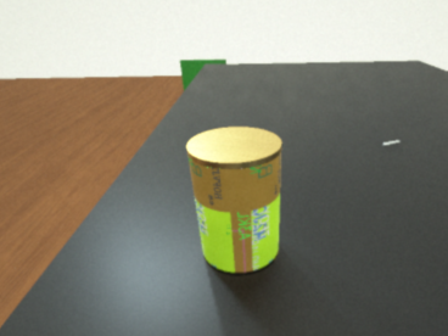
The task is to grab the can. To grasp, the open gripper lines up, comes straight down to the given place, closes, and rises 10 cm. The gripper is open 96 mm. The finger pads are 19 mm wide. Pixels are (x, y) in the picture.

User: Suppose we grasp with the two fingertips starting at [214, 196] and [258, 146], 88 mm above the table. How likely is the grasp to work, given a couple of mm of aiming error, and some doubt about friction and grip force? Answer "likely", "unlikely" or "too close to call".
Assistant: likely
